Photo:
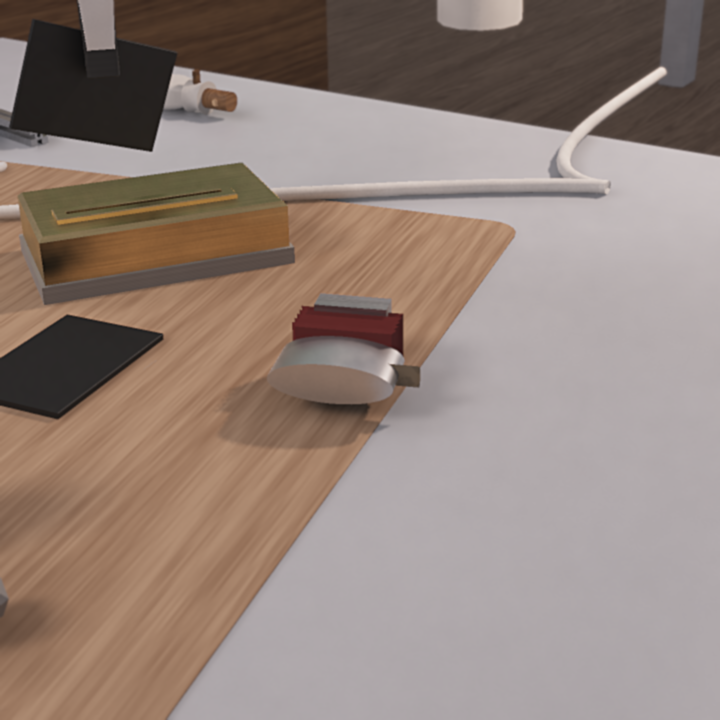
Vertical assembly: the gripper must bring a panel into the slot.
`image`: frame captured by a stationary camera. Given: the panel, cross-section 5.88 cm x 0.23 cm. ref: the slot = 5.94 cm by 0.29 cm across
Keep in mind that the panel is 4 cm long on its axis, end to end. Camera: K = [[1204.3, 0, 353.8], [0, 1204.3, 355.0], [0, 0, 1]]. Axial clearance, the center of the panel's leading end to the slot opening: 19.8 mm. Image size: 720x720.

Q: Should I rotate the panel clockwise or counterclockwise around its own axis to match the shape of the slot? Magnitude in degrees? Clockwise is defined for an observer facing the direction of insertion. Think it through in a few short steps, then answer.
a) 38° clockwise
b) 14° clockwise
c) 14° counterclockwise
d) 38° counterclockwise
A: Across its leading end, its midline runs from (10, 128) to (150, 151)
Matched to the slot, that would run from (5, 123) to (156, 156)
So it's rolled about 14° counterclockwise
Answer: b
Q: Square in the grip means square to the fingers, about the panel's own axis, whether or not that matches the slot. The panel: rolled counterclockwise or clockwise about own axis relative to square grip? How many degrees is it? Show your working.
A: Across its leading end, its midline runs from (10, 128) to (150, 151)
Square in the fingers, that would run from (5, 121) to (158, 158)
So it's rolled about 21° counterclockwise
Answer: 21° counterclockwise
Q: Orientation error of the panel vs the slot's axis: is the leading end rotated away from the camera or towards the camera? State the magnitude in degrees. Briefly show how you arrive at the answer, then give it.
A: If it were straight, the panel would be seen about 73° from end-on
It's seen about 78° from end-on
Its rear end leans 78 - 73 = 5° away from the camera, so its leading end points towards the camera
Answer: 5° towards
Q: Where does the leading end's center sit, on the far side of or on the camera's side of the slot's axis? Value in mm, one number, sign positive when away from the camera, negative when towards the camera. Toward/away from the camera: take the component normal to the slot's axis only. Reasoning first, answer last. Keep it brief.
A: Leading end at (83, 140), slot at (145, 201)
Gap along the axis ≈ 19.8 mm
Pushed straight in, it lands at (89, 190)
Its miss has a component of 15.7 px away from the camera
Scale that way ≈ 0.87 px/mm
Offset = 15.7 / 0.87 = 18.0 mm
Answer: 18.0
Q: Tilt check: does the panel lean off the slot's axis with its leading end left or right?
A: Left
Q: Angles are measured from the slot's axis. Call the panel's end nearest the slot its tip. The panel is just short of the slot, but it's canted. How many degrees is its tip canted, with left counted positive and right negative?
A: +19°
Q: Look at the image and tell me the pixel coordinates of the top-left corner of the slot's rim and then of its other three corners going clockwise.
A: (65, 211), (220, 189), (222, 191), (67, 213)
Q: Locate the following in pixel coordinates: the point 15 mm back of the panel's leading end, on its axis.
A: (92, 102)
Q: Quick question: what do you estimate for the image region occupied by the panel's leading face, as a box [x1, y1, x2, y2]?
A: [9, 127, 151, 152]
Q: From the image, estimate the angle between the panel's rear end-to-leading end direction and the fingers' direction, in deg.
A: 20
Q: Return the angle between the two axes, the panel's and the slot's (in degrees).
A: 20
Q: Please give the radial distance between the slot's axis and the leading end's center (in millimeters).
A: 27.4
